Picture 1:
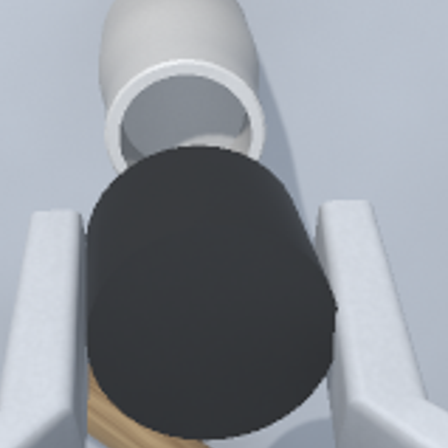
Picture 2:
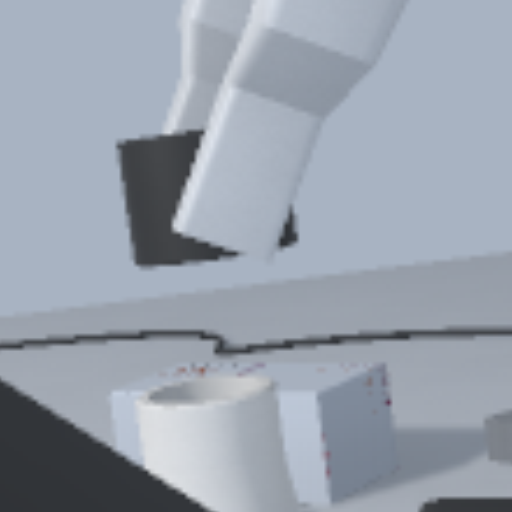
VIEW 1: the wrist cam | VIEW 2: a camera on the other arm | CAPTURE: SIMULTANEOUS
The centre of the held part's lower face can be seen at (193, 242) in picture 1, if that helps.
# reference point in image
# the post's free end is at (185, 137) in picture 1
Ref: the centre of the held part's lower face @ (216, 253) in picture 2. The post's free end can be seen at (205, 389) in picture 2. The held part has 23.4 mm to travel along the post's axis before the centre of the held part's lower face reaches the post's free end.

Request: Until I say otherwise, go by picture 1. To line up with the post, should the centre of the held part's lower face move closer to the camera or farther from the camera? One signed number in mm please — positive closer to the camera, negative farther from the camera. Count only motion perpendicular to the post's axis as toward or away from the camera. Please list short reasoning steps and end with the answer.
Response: Picture 1: leading end at (193, 242), post at (185, 137)
Picture 2: leading end at (216, 253), post at (205, 389)
Let g be the gap along the axis, d the offset away from picture 1's camera, and s the offset to the right in picture 1
s ≈ -0.4 mm
In picture 1 it looks 14.0 mm out along the axis: 0.4 g + 0.91 d = 14.0
In picture 2 it looks 23.0 mm out along the axis: 0.98 g + 0.04 d + 0.19 s = 23.0
Solving: g = 23.3 mm, d = 5.1 mm
Final answer: 5.1

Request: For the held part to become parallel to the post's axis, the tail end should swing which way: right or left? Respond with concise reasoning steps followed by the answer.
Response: Leading end at (193, 242)
20 mm back along its center line: (212, 331)
If it were straight, that would be at (202, 331)
The difference has a component of 9.9 px right
At about 8.84 px/mm, that's 9.9 / 8.84 = 1.1 mm
Its tail end leans asin(1.1 / 20) = 3° that way, so its leading end points left
Final answer: left
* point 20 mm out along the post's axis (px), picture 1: (191, 197)
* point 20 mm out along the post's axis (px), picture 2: (190, 277)
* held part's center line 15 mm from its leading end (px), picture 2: (204, 167)
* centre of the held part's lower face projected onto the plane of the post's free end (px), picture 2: (233, 385)
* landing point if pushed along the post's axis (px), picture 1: (185, 166)
